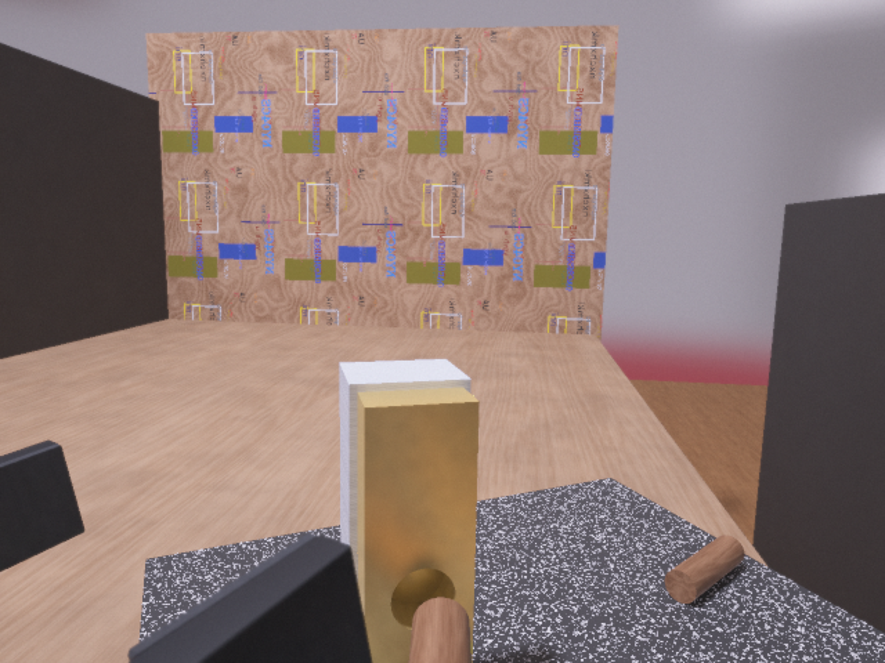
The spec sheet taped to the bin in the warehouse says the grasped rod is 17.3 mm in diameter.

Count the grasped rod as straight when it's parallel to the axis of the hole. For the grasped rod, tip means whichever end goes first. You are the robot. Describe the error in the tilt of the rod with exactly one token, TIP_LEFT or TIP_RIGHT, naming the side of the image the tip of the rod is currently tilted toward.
TIP_RIGHT
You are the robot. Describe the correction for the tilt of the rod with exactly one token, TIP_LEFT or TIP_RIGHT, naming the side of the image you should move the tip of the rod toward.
TIP_LEFT
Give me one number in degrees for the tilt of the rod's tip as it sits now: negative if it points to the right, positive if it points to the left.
-14°
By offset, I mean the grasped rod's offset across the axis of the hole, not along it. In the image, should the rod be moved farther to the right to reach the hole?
No
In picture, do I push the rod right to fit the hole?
No
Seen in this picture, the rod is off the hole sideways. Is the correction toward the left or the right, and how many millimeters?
Toward the left, 2.2 mm
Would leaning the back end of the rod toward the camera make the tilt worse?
Yes
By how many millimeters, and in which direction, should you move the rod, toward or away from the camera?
1.4 mm toward the camera
